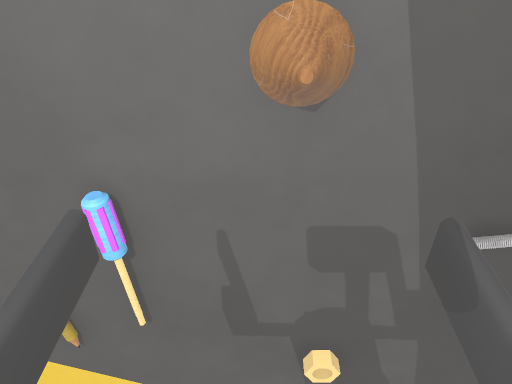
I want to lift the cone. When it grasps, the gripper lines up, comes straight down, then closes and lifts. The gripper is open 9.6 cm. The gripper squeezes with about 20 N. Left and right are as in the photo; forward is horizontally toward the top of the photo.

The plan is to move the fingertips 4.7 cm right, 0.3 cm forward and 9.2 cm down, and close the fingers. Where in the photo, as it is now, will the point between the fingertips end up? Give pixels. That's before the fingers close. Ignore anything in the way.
(364, 107)

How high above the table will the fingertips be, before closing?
1.8 cm

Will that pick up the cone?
No.

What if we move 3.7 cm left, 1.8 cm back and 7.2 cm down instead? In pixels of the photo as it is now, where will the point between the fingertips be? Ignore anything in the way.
(183, 164)

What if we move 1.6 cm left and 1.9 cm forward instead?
(200, 184)

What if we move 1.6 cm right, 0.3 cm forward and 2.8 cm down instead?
(309, 179)

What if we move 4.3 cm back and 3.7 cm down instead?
(261, 258)

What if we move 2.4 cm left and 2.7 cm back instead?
(187, 302)

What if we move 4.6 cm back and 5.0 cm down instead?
(262, 243)

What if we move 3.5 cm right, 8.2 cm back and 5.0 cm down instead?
(330, 297)

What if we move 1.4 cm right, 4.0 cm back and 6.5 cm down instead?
(290, 213)
